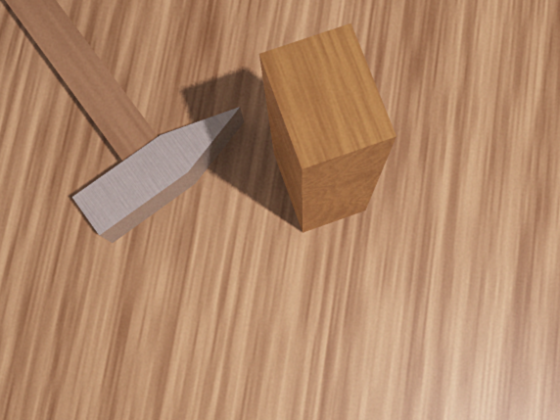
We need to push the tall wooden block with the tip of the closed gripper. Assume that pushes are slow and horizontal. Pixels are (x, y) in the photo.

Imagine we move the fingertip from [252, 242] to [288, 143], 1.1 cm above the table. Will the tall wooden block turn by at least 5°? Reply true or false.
true
